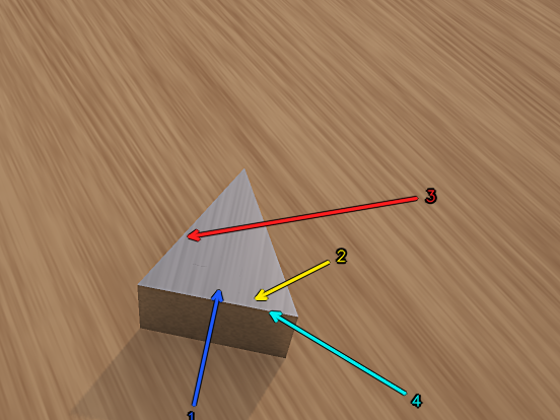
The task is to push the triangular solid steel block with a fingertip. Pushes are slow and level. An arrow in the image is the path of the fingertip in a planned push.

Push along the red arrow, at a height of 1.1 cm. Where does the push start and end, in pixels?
From (416, 198) to (189, 236)

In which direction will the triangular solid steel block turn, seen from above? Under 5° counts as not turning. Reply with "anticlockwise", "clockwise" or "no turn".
anticlockwise
